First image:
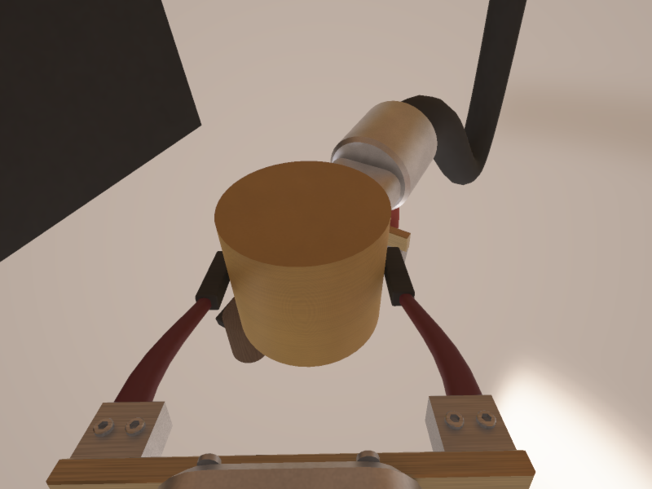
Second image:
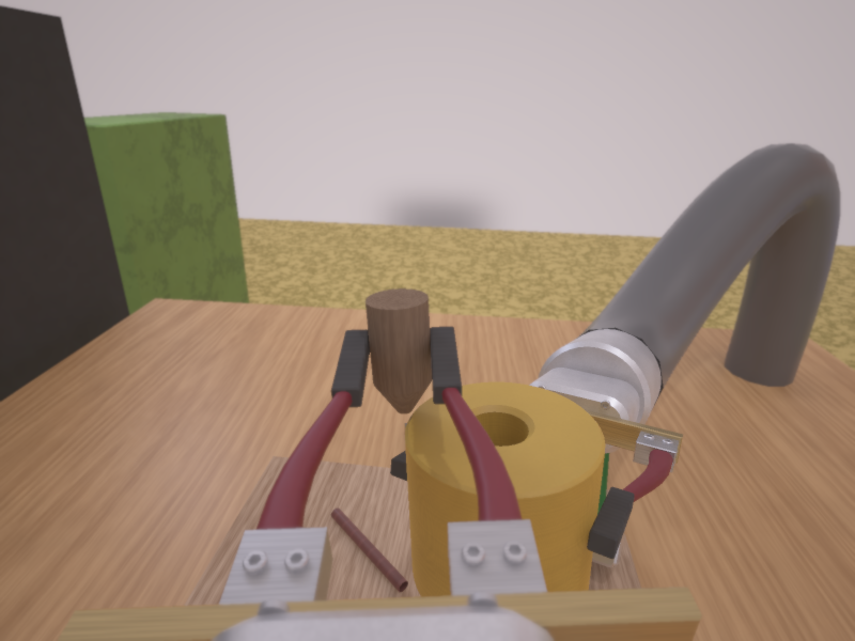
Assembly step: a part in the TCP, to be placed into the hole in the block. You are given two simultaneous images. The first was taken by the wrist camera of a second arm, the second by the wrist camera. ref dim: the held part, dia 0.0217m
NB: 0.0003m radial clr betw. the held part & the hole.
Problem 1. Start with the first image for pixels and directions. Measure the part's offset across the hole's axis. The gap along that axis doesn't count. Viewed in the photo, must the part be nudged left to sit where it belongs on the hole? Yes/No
No
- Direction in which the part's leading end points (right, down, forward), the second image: [0.04, 0.93, 0.37]
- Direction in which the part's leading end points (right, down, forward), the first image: [0.00, -0.74, -0.67]
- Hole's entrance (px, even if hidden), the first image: (304,308)
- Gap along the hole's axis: 0.2 mm
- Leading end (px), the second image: (404,410)
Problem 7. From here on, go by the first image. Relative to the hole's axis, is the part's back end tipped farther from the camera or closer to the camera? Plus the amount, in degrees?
Farther, 1°
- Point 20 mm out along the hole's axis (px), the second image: (498,373)
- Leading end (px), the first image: (239,297)
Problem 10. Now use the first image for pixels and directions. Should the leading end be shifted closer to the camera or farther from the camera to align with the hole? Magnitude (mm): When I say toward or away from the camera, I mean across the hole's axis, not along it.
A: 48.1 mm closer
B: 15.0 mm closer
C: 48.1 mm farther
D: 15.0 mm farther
B
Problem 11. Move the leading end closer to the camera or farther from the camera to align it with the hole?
Closer
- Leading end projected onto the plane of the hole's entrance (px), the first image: (238,297)
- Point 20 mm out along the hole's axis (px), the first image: (306,332)
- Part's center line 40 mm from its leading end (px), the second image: (397,310)
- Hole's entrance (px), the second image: (497,424)
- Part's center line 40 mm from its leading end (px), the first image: (249,342)
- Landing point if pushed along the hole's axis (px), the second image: (404,410)
